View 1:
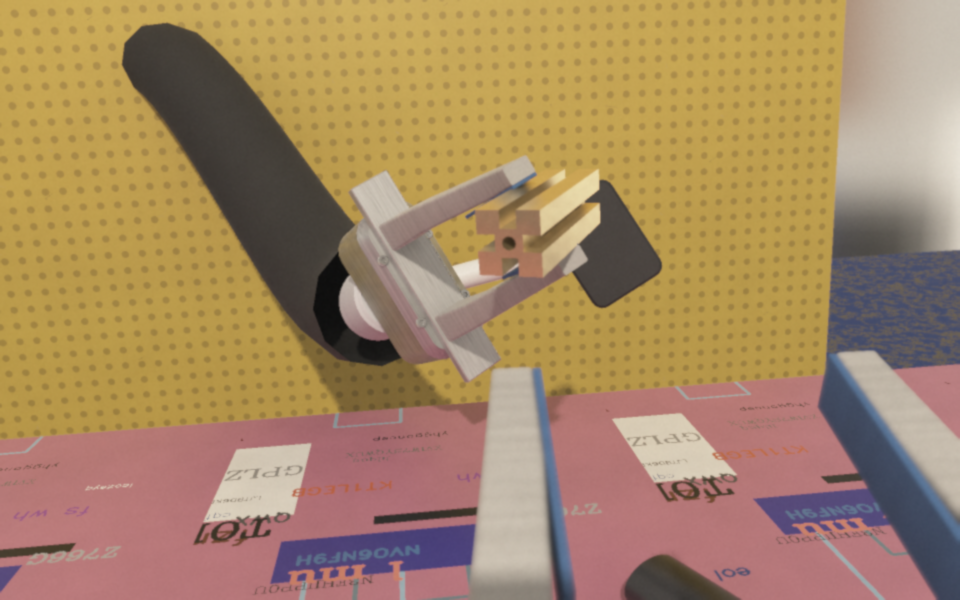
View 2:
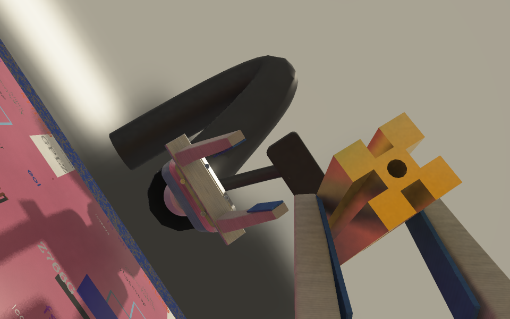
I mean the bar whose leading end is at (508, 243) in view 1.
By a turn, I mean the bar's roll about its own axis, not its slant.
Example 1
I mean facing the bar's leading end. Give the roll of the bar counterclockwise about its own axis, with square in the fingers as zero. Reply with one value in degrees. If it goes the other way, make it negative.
-29
